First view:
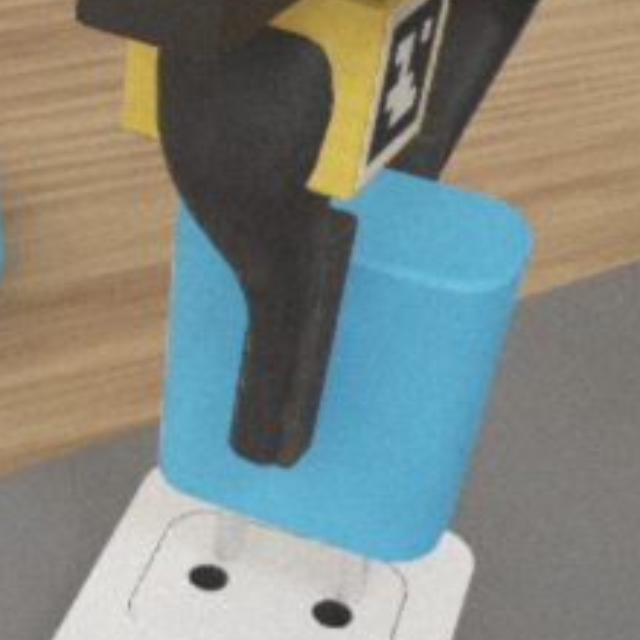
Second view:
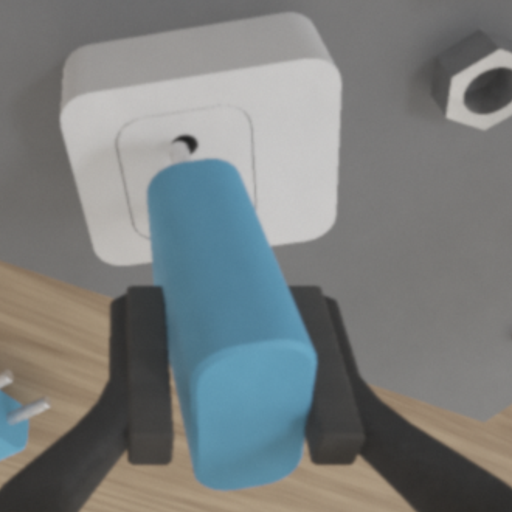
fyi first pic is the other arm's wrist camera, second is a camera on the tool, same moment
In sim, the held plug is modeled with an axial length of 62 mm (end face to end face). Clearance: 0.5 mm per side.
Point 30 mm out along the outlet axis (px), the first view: [302, 430]
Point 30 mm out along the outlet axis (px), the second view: [205, 273]
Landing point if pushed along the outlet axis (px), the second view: [177, 174]
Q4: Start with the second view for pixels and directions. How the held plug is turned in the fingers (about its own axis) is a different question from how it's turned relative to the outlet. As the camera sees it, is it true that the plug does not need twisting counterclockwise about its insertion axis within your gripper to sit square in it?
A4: Yes
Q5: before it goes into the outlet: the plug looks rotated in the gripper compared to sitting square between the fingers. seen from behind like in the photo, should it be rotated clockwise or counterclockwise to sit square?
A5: clockwise
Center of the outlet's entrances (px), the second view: [189, 178]
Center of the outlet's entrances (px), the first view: [269, 595]
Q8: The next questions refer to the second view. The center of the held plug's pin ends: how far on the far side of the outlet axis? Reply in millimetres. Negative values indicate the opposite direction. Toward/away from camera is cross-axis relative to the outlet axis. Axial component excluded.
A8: -1.6
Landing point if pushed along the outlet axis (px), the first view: [284, 588]
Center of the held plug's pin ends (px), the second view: [178, 182]
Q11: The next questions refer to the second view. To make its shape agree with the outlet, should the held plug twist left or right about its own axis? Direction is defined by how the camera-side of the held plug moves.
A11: Left
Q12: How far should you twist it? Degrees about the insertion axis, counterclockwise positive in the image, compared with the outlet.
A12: +4
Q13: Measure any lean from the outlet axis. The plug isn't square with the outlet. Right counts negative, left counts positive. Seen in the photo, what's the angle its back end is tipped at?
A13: -5°
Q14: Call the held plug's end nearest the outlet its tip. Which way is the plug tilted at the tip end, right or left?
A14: Left
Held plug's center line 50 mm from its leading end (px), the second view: [233, 364]
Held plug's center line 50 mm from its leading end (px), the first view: [338, 291]
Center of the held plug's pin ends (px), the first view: [287, 574]
